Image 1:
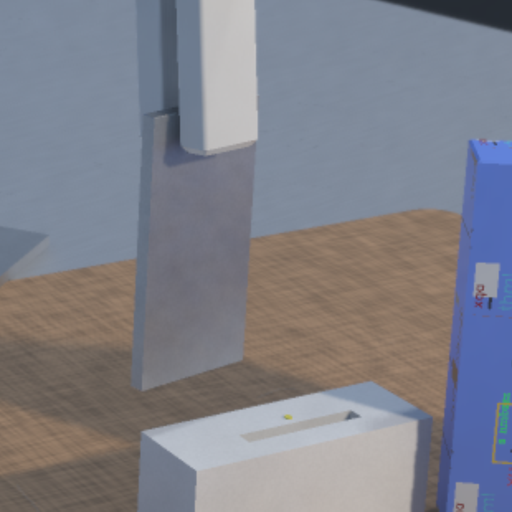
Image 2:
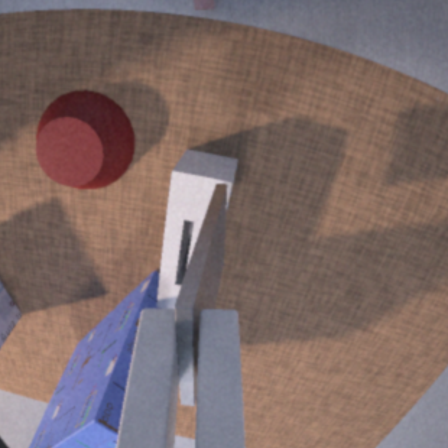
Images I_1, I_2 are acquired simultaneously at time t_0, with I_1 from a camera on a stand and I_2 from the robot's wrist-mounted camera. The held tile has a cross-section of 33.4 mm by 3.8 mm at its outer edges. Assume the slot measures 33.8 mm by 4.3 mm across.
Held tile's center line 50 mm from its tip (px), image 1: x=197, y=179
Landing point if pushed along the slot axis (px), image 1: x=184, y=423
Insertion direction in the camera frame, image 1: [0.00, 0.96, 0.28]
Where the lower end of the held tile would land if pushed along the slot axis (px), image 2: x=224, y=210
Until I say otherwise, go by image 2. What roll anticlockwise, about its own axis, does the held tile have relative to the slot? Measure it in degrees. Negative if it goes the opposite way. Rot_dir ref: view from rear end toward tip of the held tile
8.6
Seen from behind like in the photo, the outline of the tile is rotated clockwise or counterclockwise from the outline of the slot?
counterclockwise
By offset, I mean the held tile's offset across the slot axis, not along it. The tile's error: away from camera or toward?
Toward the camera.
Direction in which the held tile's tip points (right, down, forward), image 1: [0.00, 0.96, 0.28]
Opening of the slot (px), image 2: x=183, y=254
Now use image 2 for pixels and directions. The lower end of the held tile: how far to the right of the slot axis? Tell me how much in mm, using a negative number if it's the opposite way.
10.2
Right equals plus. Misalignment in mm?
10.2 mm
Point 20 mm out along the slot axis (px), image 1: x=306, y=350
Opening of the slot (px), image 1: x=300, y=425
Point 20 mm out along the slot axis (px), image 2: x=174, y=281
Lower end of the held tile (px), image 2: x=220, y=225
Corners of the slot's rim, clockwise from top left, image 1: x=238, y=435, x=350, y=410, x=361, y=416, x=249, y=442
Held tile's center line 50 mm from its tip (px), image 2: x=198, y=311
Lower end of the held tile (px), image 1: x=187, y=373
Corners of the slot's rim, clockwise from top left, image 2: x=183, y=219, x=194, y=221, x=183, y=286, x=174, y=284
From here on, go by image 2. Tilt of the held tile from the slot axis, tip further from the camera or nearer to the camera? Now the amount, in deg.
0.0°
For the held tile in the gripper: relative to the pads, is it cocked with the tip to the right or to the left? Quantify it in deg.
Right, 7.3°
